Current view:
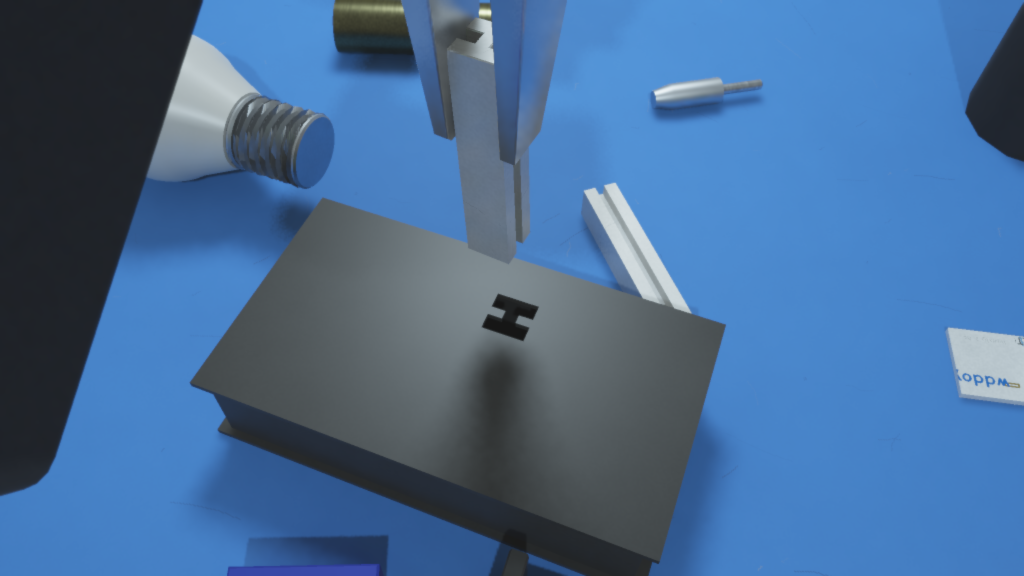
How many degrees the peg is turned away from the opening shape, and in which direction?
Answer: 7° clockwise

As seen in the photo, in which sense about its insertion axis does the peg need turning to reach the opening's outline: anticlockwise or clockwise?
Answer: anticlockwise

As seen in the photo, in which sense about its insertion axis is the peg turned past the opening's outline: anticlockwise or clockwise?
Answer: clockwise

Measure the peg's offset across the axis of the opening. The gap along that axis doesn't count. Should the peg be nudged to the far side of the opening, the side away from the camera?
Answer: No

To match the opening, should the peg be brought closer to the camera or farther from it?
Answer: Closer

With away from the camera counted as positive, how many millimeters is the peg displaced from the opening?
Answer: 5.6 mm

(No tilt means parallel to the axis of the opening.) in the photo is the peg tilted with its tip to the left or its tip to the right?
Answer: right

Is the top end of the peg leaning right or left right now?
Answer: Left

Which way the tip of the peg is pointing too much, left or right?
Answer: It points too much to the right.

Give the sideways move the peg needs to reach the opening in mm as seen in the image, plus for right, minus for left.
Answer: +3.3 mm

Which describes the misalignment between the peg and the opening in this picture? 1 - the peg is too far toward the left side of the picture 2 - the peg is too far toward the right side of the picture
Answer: 1

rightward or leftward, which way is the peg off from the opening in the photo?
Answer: leftward
